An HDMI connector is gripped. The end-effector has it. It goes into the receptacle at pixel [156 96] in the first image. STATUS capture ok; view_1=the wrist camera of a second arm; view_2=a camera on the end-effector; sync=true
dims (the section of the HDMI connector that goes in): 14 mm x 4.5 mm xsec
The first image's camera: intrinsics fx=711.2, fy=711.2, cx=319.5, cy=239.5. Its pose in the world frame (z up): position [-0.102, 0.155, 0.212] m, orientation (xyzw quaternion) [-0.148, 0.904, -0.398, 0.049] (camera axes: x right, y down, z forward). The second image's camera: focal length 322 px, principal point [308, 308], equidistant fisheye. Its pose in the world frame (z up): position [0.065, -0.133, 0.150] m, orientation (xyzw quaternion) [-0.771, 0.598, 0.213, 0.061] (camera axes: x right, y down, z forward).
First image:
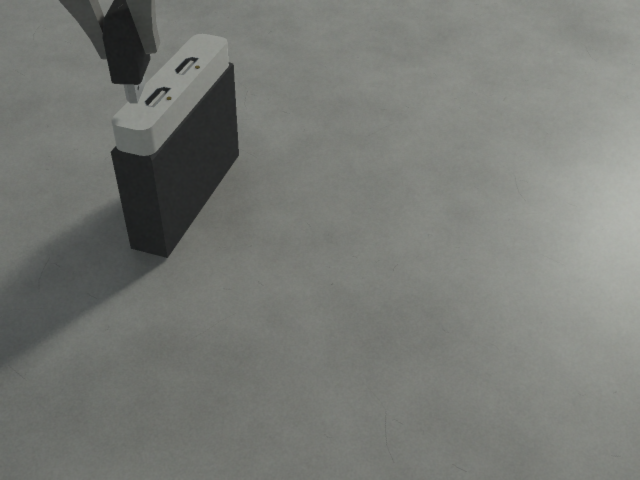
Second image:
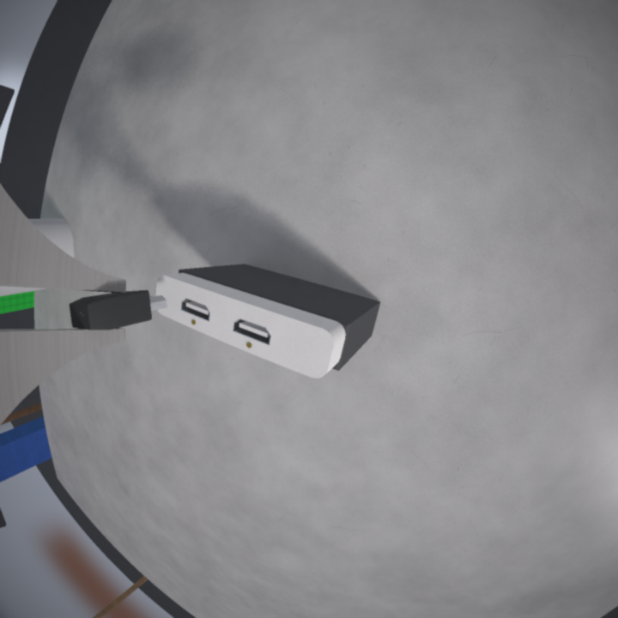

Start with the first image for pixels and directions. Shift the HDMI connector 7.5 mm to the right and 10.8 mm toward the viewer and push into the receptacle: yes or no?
No. That move goes the wrong way. Turn the HDMI connector 16 degrees clockwise, as seen from its rear end. Shift the HDMI connector 7.5 mm to the right and 10.8 mm away from the viewer. Then slide it straight in.
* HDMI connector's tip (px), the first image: [135, 93]
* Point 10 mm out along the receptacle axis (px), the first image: [153, 73]
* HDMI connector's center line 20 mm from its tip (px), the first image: [126, 43]
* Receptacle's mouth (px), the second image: [195, 308]
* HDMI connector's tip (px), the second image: [155, 301]
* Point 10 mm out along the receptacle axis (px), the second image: [175, 313]
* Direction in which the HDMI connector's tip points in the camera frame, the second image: [0.41, -0.15, 0.90]
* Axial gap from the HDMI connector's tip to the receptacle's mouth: 8.6 mm
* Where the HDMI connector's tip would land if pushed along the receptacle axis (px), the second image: [171, 298]
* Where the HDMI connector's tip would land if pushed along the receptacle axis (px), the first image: [139, 113]
